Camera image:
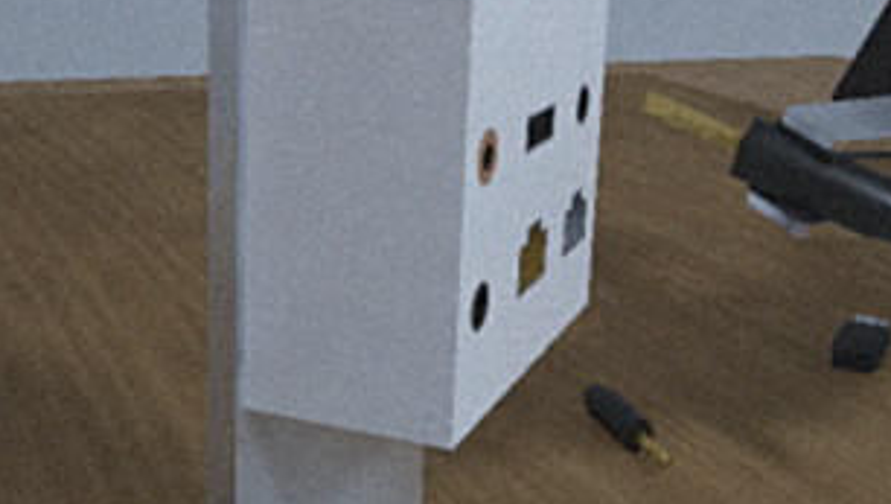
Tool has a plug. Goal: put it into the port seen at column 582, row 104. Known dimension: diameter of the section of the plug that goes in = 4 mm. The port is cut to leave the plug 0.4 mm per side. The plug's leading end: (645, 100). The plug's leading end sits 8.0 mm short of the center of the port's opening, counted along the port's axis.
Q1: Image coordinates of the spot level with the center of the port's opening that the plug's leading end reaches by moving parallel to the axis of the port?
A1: (600, 95)
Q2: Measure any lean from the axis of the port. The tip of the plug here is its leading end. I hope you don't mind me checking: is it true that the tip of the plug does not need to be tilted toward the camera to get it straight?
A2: Yes
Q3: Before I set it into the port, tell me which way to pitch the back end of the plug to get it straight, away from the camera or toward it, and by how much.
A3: Toward the camera by 4°
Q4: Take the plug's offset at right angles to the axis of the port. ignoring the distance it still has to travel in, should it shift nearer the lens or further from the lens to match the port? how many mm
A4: nearer the lens, 10.2 mm
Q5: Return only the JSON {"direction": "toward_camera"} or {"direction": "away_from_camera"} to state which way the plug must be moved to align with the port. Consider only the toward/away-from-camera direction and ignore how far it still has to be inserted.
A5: {"direction": "toward_camera"}
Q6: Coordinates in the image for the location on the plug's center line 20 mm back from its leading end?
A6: (753, 150)
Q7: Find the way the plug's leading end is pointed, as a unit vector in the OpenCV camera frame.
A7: [-0.89, -0.42, 0.18]
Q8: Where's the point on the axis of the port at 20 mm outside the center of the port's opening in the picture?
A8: (703, 119)
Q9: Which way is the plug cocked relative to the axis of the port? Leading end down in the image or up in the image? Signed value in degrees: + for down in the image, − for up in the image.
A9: -18
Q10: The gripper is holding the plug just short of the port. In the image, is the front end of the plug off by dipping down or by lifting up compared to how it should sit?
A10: up
